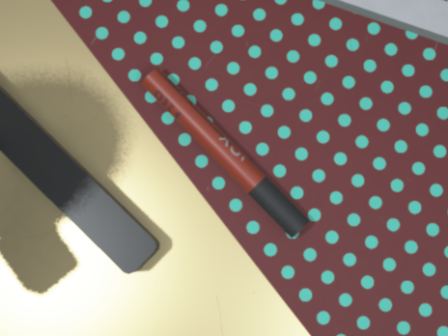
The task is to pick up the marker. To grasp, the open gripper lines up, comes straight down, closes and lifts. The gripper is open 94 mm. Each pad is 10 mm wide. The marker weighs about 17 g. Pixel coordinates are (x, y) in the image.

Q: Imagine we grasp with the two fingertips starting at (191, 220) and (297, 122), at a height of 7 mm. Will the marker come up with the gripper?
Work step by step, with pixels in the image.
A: Way in: clear.
The fingers overlap it by 9 mm from their tips.
Width at the pads: 15 mm
Once gripped, the pads press on it head-on.
Weight: about 17 g
Center of mass: (225, 152), 18 mm horizontally from the middle of where it's gripped
The pads can hold that.
Answer: Yes.
